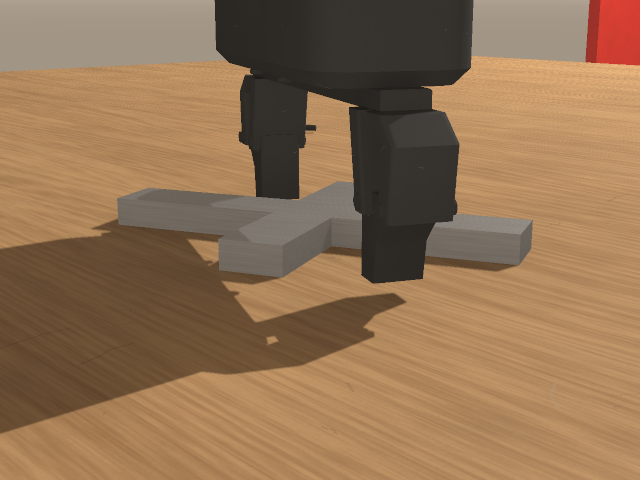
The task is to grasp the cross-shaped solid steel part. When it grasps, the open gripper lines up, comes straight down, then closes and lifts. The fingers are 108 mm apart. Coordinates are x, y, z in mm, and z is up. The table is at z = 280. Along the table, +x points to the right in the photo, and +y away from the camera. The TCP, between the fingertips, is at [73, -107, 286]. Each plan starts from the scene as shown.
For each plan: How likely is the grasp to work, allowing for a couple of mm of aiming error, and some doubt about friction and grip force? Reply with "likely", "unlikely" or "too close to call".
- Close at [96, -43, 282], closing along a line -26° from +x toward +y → too close to call
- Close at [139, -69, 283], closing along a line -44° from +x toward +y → unlikely
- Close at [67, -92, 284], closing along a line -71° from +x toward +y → likely
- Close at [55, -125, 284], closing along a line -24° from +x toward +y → likely
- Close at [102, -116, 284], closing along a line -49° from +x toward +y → unlikely
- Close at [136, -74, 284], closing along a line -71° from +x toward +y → unlikely
